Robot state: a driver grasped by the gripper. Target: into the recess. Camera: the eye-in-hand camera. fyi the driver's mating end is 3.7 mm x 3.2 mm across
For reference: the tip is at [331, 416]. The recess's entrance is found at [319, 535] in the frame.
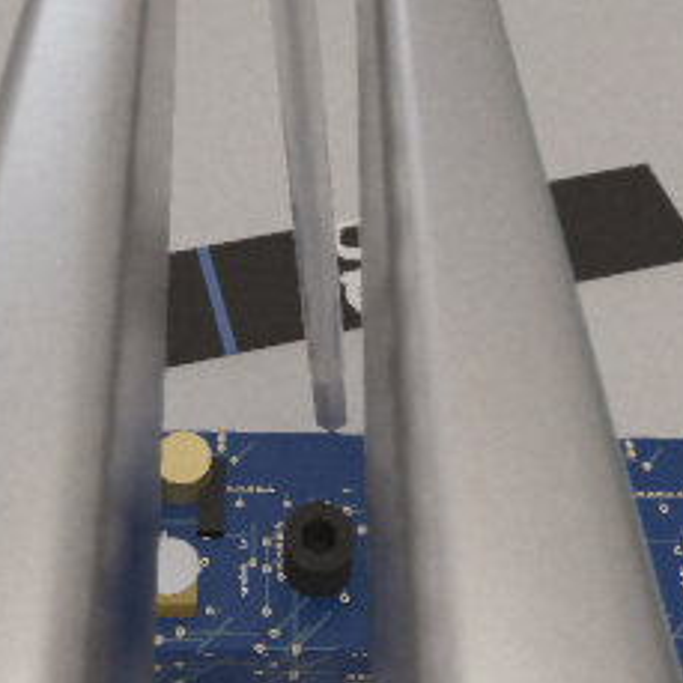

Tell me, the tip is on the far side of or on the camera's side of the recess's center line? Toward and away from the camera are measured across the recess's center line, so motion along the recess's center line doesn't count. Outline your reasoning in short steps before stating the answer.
Tip at [331, 416], recess at [319, 535]
Gap along the axis ≈ 23.0 mm
Pushed straight in, it lands at [319, 542]
Its miss has a component of 7.2 px towards the camera
Scale that way ≈ 8.5 px/mm
Offset = 7.2 / 8.5 = 0.8 mm
=> Camera's side
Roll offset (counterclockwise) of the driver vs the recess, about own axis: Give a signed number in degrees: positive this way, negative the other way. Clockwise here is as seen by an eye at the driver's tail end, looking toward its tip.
0
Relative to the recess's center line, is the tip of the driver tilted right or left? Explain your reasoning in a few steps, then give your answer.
Tip at [331, 416]
50 mm back along its center line: [303, 113]
If it were straight, that would be at [365, 59]
The difference has a component of 55.4 px left
At about 11.81 px/mm, that's 55.4 / 11.81 = 4.7 mm
Its tail end leans asin(4.7 / 50) = 5° that way, so its tip points right
=> Right
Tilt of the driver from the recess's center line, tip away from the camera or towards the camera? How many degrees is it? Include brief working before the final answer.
If it were straight, the driver would be seen about 35° from end-on
It's seen about 28° from end-on
Its tail end leans 35 - 28 = 7° towards the camera, so its tip points away from the camera
=> 7° away
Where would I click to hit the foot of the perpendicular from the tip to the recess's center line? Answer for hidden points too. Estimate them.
[331, 409]
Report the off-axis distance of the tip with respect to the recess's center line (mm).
0.8
